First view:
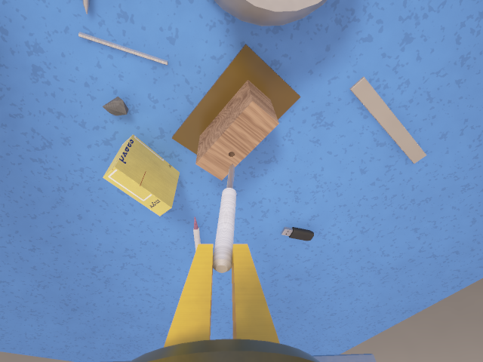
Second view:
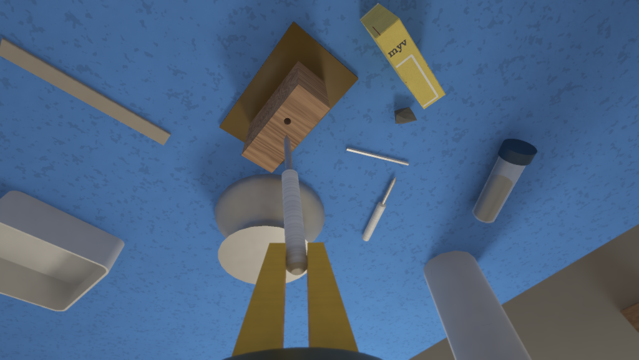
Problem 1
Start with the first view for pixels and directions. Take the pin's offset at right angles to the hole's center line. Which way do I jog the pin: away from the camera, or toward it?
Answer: away
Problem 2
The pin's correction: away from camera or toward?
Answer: Away from the camera.
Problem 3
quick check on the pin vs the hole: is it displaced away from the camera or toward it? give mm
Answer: toward the camera, 2 mm
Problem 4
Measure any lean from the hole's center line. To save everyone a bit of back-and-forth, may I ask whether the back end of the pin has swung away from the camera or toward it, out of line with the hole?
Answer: Toward
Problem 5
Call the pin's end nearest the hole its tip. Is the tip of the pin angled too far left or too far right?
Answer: Too far right
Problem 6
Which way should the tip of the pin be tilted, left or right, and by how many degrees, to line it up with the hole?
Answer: Left, 4 degrees
